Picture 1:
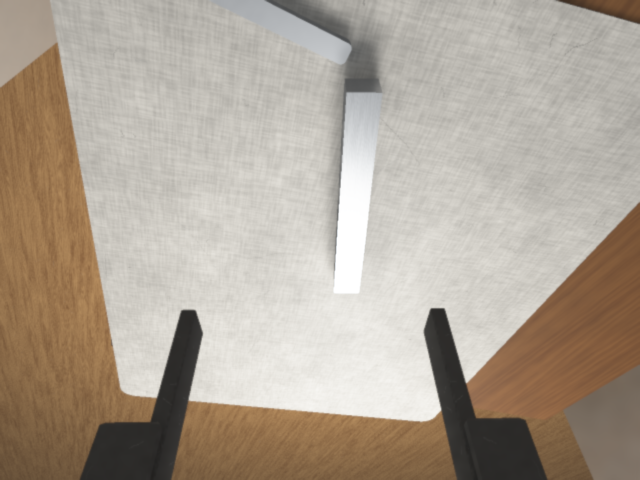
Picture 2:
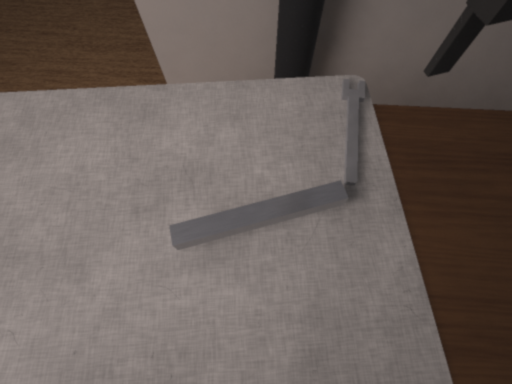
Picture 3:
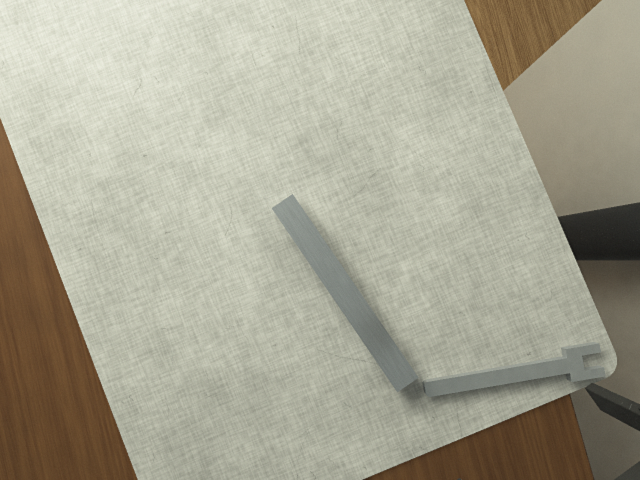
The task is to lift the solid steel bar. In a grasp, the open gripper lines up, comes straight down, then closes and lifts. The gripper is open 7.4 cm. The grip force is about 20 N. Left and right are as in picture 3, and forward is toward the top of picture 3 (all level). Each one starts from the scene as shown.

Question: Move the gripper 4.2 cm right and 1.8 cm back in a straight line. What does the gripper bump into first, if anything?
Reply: Nothing

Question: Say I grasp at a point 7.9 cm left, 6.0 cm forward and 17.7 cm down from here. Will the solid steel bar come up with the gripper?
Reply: Yes.

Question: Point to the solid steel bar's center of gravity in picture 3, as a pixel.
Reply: (343, 291)

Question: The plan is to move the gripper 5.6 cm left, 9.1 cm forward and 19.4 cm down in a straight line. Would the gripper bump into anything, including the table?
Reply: Yes.

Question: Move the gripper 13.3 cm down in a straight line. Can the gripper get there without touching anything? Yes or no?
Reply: Yes

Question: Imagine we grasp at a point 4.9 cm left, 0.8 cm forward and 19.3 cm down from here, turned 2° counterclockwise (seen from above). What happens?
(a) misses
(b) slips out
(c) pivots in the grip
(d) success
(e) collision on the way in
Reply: e

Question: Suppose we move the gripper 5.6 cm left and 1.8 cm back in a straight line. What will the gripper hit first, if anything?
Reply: Nothing

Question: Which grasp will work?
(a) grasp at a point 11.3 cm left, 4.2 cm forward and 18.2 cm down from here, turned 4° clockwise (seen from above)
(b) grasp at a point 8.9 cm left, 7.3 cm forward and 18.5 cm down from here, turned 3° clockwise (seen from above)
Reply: (b)

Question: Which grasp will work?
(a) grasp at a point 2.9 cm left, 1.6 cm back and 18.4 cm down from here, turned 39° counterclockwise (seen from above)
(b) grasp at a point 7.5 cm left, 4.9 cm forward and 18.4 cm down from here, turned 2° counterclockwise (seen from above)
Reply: (b)

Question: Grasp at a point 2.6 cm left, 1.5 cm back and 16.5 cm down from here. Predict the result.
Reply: The fingers miss it, and close on air.

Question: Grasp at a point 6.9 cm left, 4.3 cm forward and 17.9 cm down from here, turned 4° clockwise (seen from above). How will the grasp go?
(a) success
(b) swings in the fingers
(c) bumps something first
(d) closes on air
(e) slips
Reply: a

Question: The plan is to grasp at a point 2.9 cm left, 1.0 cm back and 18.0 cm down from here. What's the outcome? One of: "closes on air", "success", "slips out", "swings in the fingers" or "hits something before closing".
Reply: swings in the fingers

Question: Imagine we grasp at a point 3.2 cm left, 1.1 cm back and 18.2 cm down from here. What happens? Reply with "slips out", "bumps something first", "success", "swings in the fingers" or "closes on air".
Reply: swings in the fingers
